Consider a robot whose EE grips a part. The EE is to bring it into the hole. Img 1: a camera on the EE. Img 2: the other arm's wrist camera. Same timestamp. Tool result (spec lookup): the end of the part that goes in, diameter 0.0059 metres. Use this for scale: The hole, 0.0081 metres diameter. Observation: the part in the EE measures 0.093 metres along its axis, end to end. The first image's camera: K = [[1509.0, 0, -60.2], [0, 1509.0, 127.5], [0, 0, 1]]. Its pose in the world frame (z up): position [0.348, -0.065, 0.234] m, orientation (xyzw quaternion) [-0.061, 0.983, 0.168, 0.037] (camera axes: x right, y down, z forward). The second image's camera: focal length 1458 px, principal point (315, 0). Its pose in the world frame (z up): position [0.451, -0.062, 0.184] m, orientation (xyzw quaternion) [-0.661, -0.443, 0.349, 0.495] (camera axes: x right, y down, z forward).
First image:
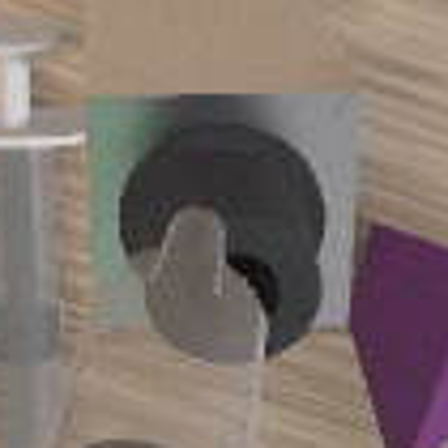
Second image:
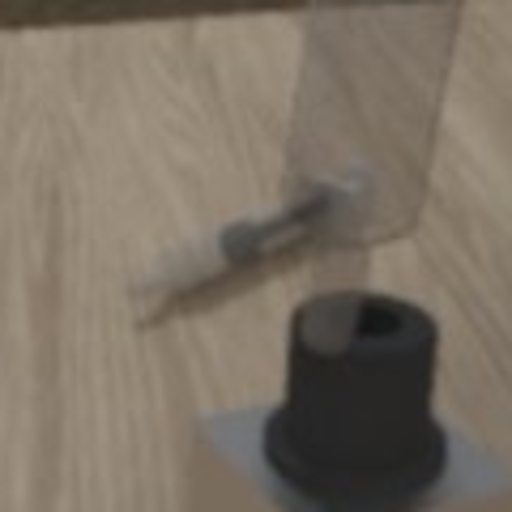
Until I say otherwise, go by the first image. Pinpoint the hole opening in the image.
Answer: (233, 293)

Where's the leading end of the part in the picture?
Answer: (197, 232)

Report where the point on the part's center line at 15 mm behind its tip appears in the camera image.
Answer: (177, 325)

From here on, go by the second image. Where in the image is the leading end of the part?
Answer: (326, 339)

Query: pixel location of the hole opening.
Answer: (364, 320)

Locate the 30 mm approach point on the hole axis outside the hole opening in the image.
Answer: (386, 33)

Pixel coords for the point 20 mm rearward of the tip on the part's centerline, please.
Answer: (358, 157)

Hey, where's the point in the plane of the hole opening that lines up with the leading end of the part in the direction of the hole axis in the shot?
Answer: (326, 344)

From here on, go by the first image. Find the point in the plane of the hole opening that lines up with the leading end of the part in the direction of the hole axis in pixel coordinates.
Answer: (196, 229)

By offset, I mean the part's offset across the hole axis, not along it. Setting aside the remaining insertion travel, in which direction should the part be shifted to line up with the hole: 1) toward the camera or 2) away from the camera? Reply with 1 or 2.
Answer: 2

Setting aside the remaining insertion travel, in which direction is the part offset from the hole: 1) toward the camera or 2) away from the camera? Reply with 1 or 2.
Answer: 1

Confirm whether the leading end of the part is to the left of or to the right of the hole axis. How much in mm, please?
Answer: Left, 2.2 mm

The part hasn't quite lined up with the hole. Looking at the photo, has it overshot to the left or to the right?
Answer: It has overshot to the left.

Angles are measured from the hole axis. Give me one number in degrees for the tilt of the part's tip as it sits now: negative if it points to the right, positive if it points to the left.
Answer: -9°

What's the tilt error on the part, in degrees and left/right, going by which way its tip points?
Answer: 9° right

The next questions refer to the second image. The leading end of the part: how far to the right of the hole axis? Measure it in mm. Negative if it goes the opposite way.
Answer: -3.6

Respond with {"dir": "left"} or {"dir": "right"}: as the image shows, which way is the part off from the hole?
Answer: {"dir": "left"}
